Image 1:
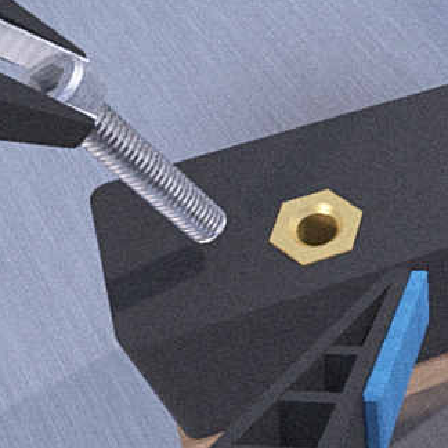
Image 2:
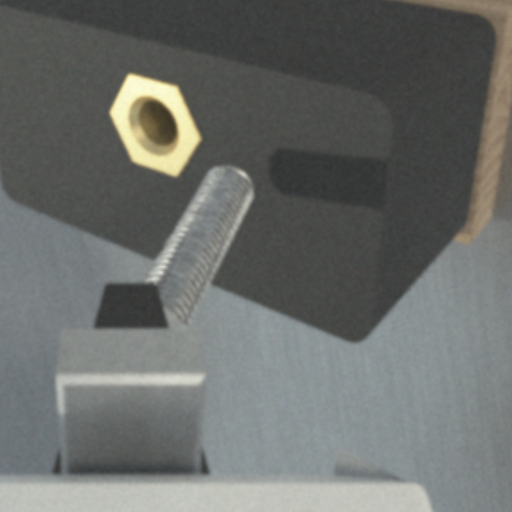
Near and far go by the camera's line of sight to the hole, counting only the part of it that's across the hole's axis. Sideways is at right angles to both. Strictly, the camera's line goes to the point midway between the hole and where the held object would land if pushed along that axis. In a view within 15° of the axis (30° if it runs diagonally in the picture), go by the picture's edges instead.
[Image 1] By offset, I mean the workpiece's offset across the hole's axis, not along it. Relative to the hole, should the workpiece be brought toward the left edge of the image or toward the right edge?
It should be brought toward the right edge.

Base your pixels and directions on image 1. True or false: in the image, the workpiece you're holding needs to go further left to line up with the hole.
False

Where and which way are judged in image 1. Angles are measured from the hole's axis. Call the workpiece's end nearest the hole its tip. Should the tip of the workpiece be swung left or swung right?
It should be swung left.

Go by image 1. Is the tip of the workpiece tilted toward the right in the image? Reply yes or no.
yes

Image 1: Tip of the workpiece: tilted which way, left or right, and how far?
18° to the right
